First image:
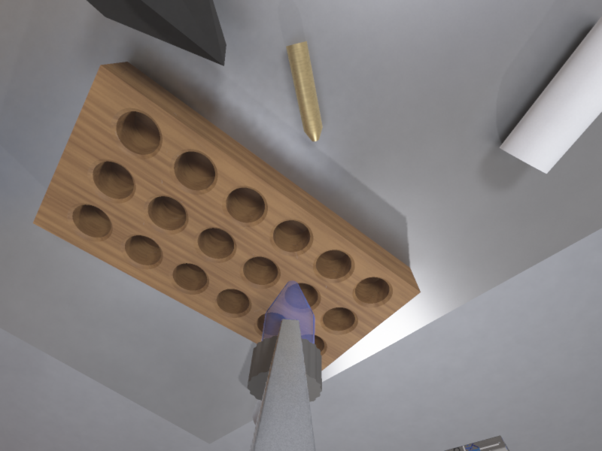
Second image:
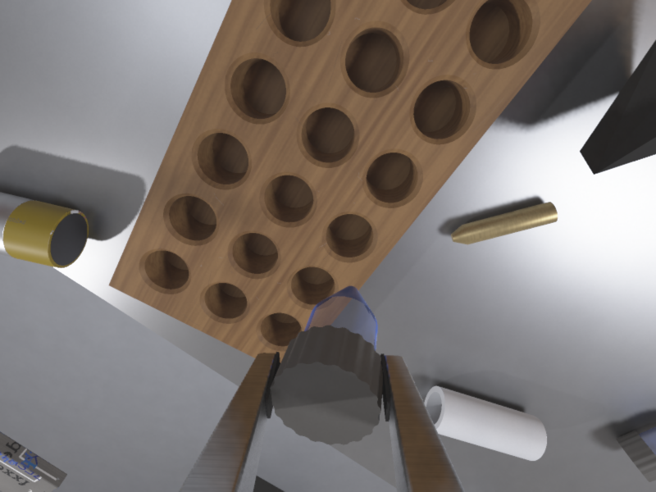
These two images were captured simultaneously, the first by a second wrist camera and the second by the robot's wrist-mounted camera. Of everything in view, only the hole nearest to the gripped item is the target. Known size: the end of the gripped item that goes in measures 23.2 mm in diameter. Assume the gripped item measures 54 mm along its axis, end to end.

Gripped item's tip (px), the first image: (292, 284)
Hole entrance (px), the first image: (291, 238)
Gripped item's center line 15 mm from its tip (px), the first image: (290, 307)
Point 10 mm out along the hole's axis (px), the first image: (290, 246)
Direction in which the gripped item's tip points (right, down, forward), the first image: [0.04, -0.61, 0.79]
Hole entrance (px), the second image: (349, 237)
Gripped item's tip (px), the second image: (351, 292)
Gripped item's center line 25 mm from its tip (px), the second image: (341, 333)
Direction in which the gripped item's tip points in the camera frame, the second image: [0.19, -0.42, 0.89]
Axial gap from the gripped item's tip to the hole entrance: 45 mm
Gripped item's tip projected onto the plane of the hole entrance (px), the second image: (349, 243)
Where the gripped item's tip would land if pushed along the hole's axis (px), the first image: (295, 238)
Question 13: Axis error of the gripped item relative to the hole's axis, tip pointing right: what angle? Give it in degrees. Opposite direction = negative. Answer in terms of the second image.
8
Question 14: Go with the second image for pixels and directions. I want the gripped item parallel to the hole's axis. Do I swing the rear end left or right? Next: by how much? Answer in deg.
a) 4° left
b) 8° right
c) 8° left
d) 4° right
b
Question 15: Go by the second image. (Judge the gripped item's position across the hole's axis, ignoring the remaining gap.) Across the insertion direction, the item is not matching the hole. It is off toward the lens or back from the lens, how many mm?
Back from the lens, 3 mm.
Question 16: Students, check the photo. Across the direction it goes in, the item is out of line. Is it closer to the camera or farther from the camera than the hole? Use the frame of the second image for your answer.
Farther
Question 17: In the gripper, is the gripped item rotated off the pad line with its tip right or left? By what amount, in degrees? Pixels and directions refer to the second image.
8° right
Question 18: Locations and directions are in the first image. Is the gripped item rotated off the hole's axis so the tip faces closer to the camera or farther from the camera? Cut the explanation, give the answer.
Closer
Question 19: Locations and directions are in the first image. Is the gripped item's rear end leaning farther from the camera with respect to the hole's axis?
Yes
